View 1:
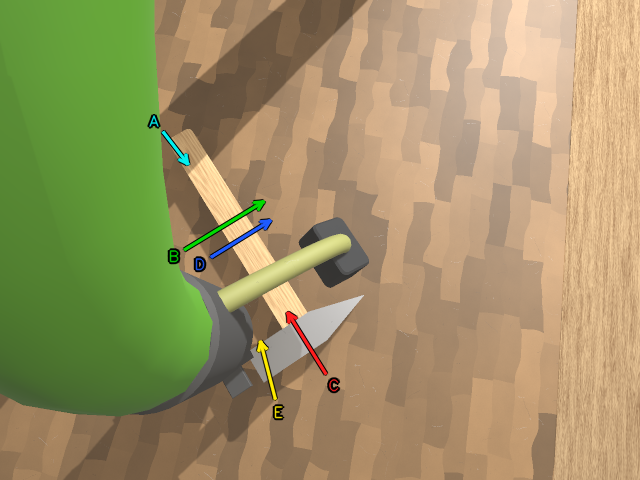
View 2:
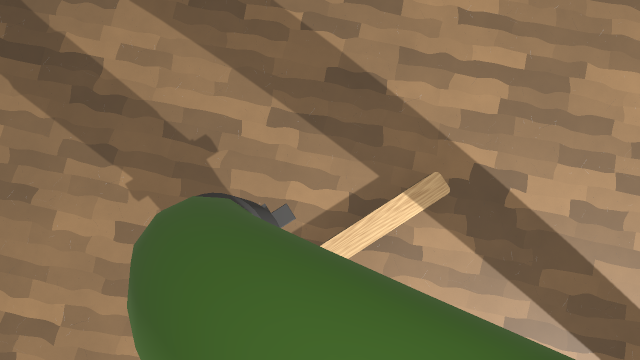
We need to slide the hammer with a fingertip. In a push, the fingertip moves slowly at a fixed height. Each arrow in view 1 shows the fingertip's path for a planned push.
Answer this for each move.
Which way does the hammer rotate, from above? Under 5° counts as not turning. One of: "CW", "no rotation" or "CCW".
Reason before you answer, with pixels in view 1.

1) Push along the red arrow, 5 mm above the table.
Center of mass: (293, 323)
Path: (325, 373) to (288, 313)
Looking along the push, its line passes 1 mm right of the center of mass.
That leaves almost no lever to turn it.
Answer: no rotation
